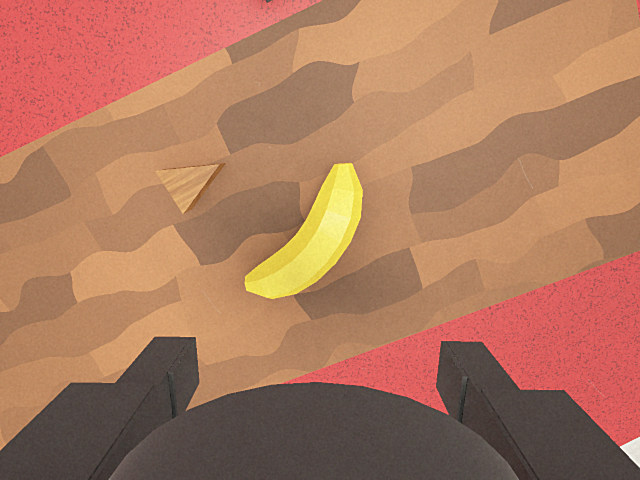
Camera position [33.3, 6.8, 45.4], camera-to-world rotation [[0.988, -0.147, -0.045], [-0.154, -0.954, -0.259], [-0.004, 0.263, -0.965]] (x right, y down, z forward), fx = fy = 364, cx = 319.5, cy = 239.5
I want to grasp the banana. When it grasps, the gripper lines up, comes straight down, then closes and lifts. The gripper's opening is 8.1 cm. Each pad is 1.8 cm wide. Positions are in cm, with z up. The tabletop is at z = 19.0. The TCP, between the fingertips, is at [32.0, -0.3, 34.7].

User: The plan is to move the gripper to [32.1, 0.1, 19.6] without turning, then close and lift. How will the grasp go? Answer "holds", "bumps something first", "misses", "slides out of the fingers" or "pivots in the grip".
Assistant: holds

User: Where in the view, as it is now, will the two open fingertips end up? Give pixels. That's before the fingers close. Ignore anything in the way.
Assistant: [264, 235] and [375, 237]
